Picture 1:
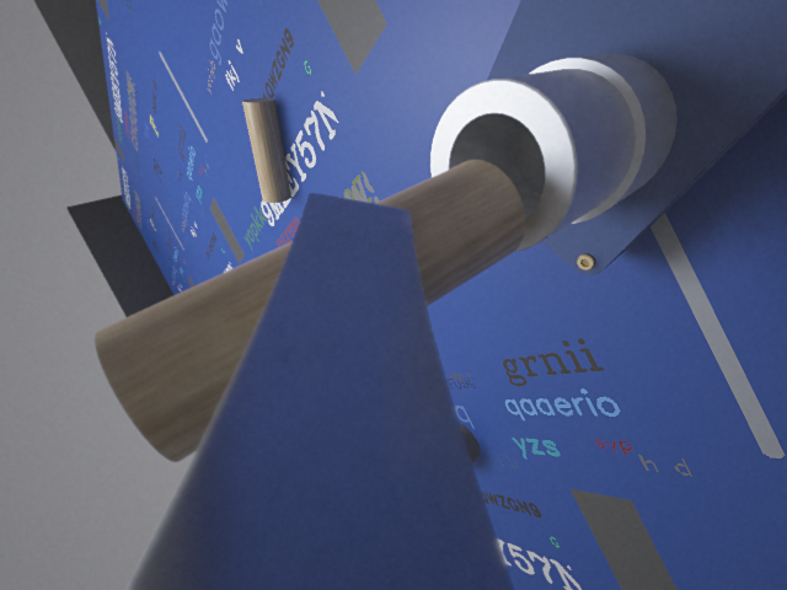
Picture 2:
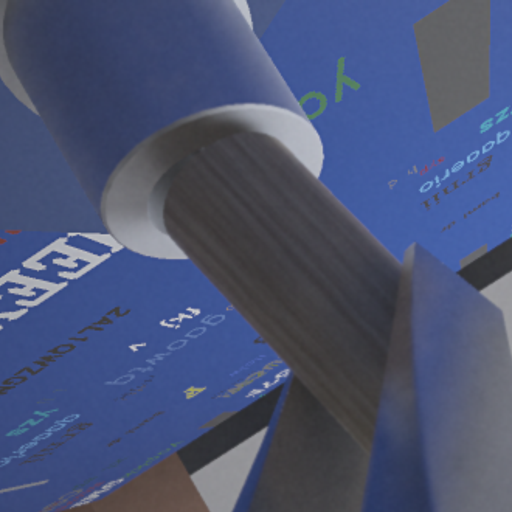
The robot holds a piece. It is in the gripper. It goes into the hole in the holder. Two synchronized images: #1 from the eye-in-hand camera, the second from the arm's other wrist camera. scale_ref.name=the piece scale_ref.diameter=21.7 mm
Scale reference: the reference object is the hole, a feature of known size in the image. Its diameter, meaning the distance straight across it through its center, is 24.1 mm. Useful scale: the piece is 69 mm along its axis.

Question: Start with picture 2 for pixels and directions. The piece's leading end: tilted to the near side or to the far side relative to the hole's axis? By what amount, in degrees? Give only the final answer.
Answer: 5° to the far side
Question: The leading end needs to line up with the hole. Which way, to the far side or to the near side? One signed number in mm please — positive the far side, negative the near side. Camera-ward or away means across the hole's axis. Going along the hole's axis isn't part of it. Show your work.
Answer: Picture 2: leading end at (233, 196), hole at (225, 194)
Picture 1: leading end at (484, 210), hole at (492, 173)
Let g be the gap along the axis, d the offset away from picture 2's camera, and s the offset to the right in picture 2
s ≈ 0.8 mm
In picture 2 it looks 0.7 mm out along the axis: 0.85 g + 0.53 d = 0.7
In picture 1 it looks 6.5 mm across the axis (down is positive): -1.0 d - 0.03 s = 6.5
Solving: g = 4.9 mm, d = -6.5 mm
Final answer: 6.5
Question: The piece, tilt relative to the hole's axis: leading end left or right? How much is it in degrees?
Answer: 11° left
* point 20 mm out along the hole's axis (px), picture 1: (429, 197)
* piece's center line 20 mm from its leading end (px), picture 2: (322, 290)
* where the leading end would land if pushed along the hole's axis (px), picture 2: (216, 169)
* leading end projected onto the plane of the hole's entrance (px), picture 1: (497, 204)
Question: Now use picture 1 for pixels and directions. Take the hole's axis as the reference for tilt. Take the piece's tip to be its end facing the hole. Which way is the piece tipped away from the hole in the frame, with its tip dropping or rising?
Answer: rising
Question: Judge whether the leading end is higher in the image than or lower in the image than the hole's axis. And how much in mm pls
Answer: 6.5 mm lower
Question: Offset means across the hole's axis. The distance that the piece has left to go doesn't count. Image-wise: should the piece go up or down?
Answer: Up
